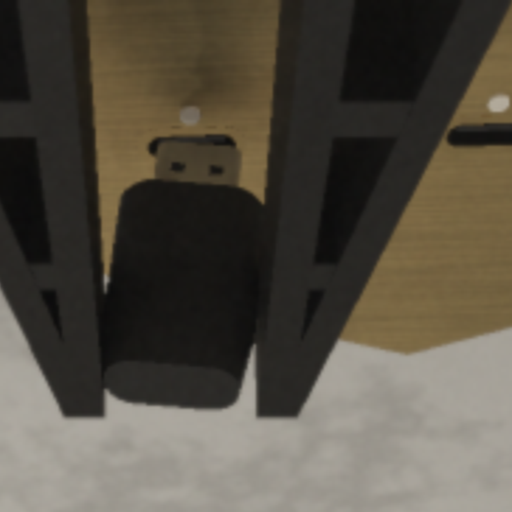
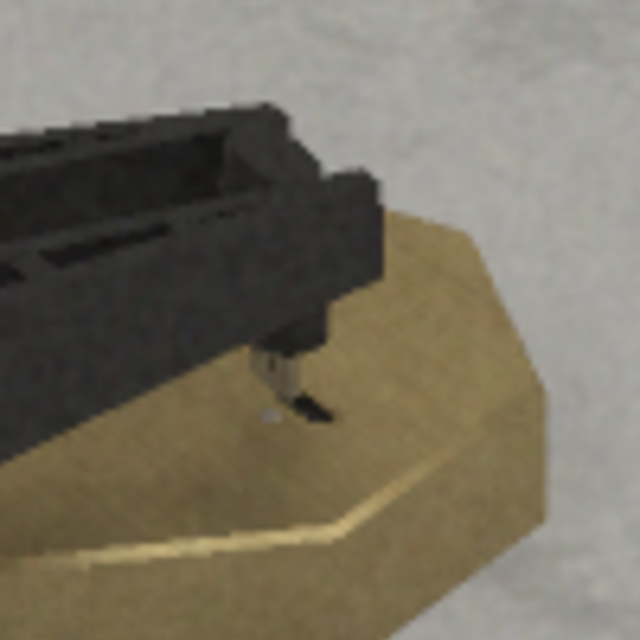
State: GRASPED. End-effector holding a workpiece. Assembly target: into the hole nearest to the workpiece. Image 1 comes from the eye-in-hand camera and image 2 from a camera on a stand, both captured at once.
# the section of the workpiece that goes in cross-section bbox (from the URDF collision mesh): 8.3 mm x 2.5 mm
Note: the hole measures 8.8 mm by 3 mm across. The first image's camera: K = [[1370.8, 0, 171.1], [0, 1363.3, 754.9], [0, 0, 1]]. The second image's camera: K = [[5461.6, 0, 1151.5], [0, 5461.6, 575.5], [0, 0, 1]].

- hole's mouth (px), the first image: [191, 146]
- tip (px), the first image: [200, 151]
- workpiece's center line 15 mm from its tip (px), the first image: [184, 277]
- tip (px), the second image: [274, 381]
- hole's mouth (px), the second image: [305, 406]
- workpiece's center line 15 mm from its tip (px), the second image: [274, 256]
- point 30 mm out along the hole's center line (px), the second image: [298, 140]
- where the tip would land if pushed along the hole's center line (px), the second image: [275, 410]
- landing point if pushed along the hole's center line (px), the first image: [199, 123]
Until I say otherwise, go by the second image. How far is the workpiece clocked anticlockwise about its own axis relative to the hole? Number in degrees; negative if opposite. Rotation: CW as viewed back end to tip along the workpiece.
-3
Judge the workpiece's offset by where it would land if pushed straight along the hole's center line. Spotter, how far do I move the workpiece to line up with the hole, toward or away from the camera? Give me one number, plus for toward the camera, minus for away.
-1 mm
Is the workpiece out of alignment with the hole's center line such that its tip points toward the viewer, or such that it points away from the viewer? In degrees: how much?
6 degrees away
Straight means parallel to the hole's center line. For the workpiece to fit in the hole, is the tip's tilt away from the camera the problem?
Yes
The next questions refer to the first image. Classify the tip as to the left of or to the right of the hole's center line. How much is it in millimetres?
1 mm right
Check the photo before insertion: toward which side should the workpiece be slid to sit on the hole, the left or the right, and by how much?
The left, 1 mm
